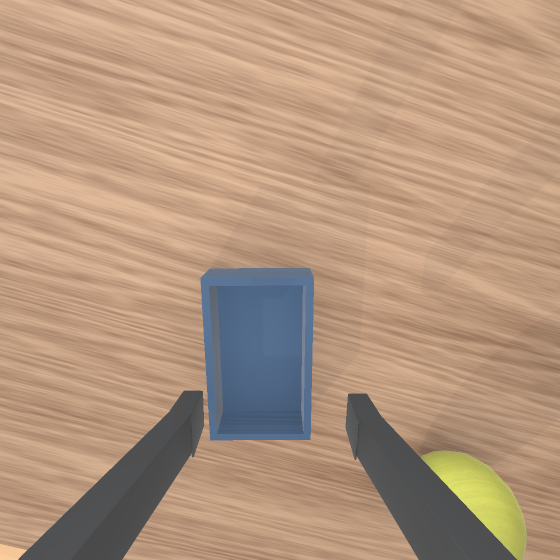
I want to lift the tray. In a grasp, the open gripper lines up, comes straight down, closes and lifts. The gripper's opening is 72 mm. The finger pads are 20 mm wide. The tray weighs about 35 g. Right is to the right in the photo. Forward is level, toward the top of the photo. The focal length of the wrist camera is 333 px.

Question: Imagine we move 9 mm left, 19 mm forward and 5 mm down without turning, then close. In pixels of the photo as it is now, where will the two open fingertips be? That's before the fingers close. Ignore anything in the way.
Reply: (186, 369) and (329, 372)

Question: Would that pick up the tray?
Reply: No

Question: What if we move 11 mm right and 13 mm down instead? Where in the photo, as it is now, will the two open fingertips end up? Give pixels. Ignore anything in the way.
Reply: (228, 393) and (361, 396)

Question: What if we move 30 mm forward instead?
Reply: (201, 353) and (350, 356)
